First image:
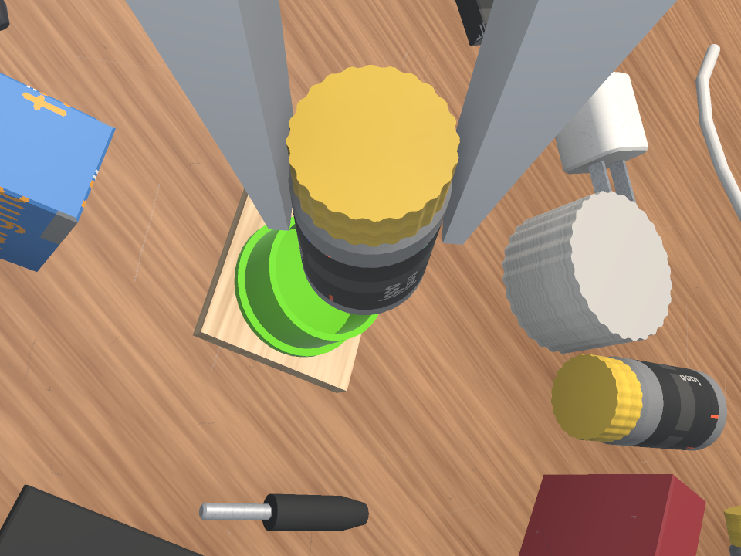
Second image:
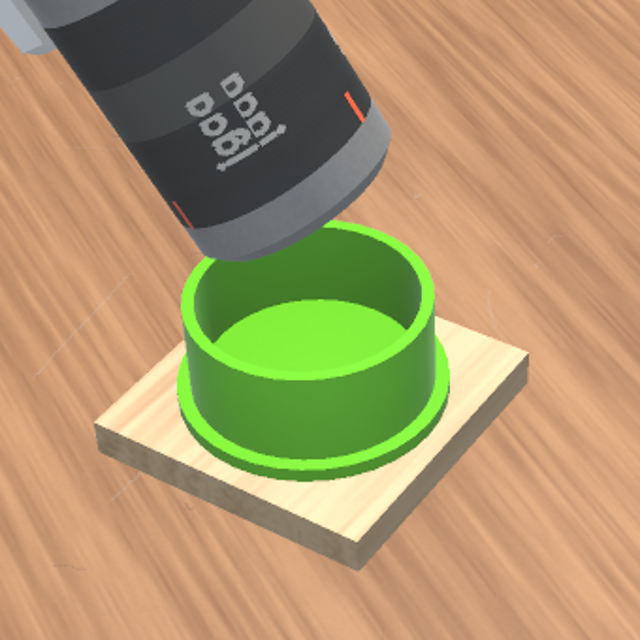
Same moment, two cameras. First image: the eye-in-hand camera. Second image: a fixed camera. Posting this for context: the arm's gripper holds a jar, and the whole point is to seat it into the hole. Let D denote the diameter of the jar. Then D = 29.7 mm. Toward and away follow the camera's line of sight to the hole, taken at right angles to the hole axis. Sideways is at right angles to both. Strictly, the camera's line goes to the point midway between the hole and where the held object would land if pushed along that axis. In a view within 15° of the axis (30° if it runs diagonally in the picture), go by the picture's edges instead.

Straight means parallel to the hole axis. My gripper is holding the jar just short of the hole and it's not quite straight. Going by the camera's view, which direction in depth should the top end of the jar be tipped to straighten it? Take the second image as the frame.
Toward the camera
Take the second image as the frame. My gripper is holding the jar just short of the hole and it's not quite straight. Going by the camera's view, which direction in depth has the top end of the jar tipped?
Away from the camera
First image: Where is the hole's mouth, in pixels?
(330, 273)
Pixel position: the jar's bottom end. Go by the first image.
(364, 257)
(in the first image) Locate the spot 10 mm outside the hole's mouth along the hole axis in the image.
(351, 264)
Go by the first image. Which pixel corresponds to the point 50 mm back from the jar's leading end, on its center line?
(371, 165)
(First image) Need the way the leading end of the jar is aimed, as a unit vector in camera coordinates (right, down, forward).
[-0.03, 0.29, 0.96]
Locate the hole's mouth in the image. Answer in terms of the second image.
(307, 296)
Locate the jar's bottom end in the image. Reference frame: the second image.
(302, 200)
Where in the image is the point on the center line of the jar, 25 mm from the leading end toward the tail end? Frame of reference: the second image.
(197, 43)
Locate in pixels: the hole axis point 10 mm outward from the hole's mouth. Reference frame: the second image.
(303, 238)
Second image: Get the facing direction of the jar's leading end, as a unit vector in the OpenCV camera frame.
[0.52, 0.74, 0.43]
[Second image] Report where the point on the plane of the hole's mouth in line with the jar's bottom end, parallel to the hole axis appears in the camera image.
(308, 294)
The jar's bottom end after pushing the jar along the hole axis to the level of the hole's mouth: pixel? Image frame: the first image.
(330, 271)
